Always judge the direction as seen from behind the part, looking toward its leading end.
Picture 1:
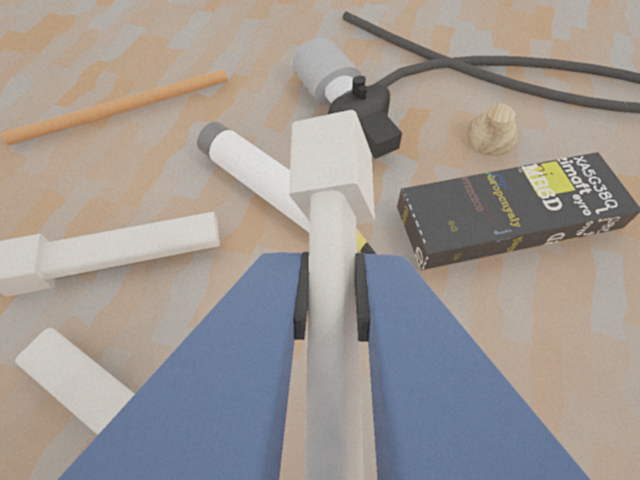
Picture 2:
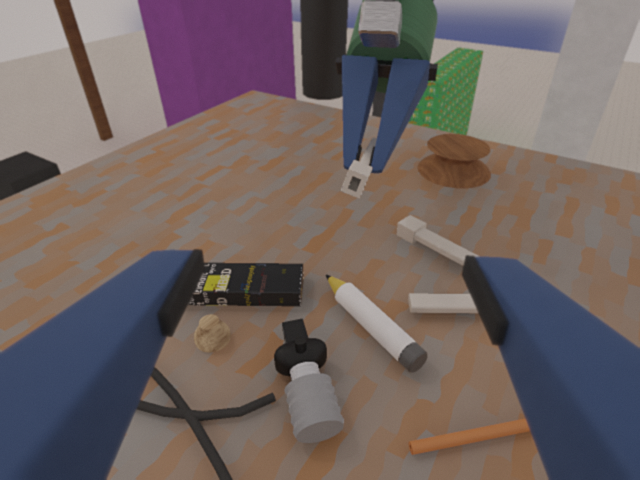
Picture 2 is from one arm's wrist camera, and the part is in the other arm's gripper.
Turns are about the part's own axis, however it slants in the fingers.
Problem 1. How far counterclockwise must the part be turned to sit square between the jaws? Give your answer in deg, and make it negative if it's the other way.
-17
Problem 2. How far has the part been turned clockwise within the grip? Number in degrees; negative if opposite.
-17
